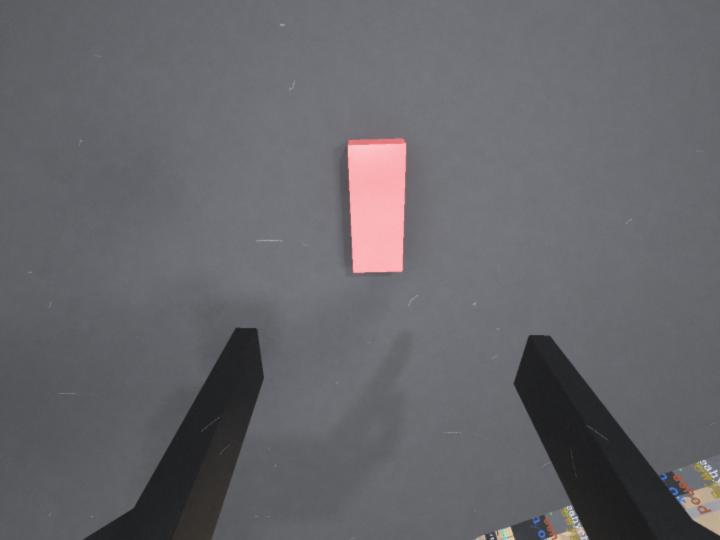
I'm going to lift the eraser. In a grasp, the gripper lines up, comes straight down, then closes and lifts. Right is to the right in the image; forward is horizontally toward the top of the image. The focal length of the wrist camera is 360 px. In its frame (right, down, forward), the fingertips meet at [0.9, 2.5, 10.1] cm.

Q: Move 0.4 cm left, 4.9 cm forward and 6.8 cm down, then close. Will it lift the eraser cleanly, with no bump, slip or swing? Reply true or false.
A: true

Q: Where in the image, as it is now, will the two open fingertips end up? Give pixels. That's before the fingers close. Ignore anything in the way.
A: [278, 132] and [470, 138]

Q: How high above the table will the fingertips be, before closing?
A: 0.5 cm
